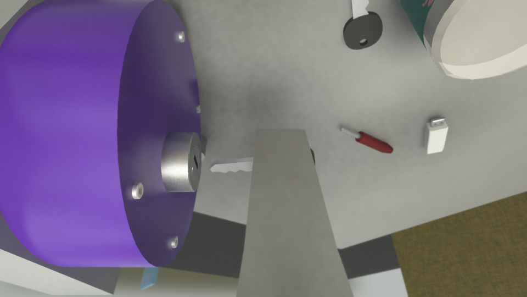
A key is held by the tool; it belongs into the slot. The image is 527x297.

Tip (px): (211,168)
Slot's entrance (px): (195,161)
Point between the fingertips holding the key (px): (277,150)
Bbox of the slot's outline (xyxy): [193, 153, 198, 170]
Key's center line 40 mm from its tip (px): (310,159)
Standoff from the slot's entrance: 6 mm
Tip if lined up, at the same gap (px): (211,162)
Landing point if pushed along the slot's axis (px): (195,168)
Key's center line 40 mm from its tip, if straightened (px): (309,169)

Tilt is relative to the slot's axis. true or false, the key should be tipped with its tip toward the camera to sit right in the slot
true

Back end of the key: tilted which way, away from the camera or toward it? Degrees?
Toward the camera, 9.1°

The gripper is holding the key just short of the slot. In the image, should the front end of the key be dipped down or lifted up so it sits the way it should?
up

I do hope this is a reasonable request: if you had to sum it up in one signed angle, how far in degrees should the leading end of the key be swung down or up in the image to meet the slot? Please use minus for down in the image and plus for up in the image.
+5.2°
